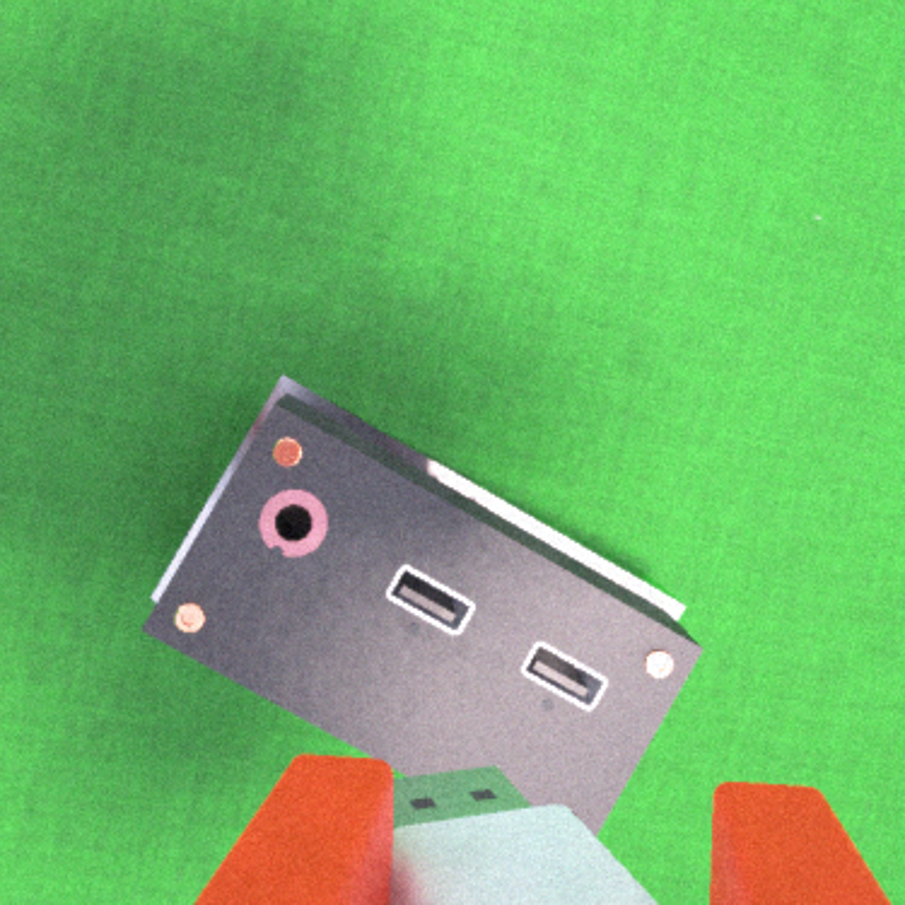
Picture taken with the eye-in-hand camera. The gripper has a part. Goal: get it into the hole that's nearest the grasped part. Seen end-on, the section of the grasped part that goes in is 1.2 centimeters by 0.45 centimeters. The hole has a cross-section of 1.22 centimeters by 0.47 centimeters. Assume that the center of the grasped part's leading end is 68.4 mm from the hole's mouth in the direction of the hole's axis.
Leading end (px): (434,797)
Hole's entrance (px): (430,600)
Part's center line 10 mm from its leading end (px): (469,850)
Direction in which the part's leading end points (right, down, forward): [-0.31, 0.02, 0.95]
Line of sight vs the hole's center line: 16°
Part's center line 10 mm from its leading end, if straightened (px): (440,858)
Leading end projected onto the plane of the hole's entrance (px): (412,588)
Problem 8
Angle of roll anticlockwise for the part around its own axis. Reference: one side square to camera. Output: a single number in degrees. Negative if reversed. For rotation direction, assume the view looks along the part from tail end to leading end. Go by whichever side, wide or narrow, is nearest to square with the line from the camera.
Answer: -33
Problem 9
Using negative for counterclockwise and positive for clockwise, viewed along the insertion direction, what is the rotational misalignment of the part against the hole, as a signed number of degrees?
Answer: -30°
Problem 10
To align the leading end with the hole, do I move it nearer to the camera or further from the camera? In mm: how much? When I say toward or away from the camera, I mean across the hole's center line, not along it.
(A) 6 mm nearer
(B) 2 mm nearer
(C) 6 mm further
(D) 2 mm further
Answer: D
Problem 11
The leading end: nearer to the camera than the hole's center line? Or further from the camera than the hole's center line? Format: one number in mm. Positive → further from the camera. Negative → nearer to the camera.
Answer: -2
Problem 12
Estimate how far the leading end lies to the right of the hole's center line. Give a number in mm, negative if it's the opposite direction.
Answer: -3
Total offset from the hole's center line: 3 mm
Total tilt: 14°
